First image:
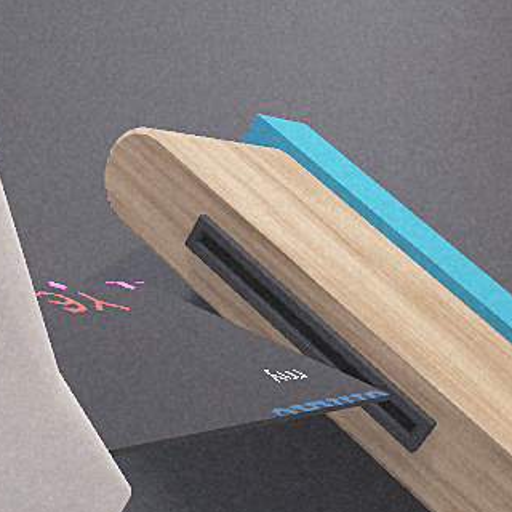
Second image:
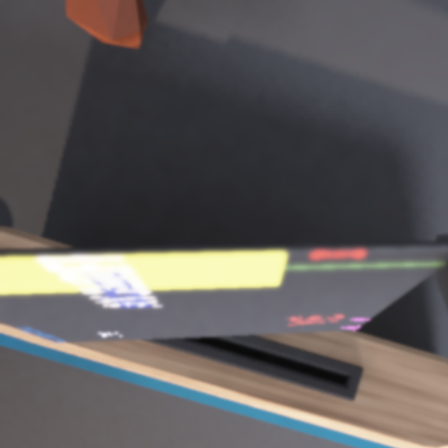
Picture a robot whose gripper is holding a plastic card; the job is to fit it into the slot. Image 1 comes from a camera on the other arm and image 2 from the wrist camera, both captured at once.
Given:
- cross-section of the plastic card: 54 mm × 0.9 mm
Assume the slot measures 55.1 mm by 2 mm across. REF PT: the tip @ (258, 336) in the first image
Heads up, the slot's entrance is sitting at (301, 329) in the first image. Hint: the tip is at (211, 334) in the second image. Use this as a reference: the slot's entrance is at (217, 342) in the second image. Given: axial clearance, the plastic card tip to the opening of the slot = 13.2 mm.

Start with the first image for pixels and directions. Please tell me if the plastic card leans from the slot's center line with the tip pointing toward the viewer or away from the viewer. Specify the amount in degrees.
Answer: Toward, 3°

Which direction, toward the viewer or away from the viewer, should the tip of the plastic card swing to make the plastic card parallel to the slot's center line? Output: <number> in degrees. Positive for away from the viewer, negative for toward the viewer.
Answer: 3

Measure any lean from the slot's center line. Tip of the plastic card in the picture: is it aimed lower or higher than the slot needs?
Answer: lower

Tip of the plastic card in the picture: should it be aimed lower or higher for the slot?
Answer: higher

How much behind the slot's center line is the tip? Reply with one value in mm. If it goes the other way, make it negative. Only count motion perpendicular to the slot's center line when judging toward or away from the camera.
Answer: 0.3

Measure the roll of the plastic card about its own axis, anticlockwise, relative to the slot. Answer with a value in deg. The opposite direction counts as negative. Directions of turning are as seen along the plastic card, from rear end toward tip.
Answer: 19

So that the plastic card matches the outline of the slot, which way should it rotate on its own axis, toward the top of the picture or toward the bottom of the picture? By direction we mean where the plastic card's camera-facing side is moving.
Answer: Down

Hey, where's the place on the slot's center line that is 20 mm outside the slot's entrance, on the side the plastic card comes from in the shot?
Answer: (235, 339)

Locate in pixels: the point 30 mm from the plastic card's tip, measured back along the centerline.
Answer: (126, 346)

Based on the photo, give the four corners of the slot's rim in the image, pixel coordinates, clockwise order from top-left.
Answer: (203, 233), (413, 424), (407, 433), (198, 242)

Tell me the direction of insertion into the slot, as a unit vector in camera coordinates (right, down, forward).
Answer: [0.45, -0.16, 0.88]

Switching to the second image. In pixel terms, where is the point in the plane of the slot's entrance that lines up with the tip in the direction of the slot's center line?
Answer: (218, 341)

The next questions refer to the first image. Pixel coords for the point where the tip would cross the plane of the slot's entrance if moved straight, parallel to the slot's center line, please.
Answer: (300, 330)
